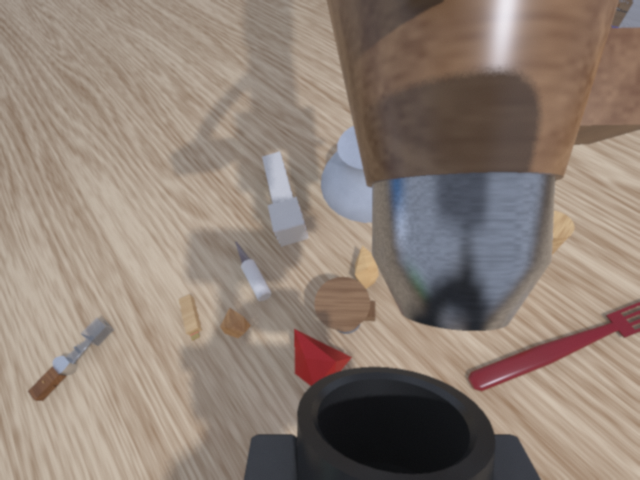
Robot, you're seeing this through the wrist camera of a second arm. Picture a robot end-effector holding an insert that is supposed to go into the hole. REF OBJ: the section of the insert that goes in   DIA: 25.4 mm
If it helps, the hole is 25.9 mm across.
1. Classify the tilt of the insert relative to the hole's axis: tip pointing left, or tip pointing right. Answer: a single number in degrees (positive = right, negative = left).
1
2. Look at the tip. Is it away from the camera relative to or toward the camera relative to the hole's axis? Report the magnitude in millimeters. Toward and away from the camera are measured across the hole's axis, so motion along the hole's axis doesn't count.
Toward, 1 mm
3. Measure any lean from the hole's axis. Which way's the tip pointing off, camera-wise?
Toward the camera.
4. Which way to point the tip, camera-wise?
Away from the camera.
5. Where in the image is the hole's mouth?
[390, 411]
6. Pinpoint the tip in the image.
[452, 314]
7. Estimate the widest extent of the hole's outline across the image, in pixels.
155 px
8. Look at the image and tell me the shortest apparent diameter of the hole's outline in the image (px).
90 px
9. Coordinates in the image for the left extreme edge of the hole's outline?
[320, 398]
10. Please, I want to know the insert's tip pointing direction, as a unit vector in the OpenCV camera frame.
[0.00, 1.00, 0.07]
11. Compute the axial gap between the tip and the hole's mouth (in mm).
19 mm
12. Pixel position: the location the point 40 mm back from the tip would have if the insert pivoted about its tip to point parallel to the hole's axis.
[463, 48]
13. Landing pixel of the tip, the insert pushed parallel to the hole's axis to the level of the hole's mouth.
[447, 426]
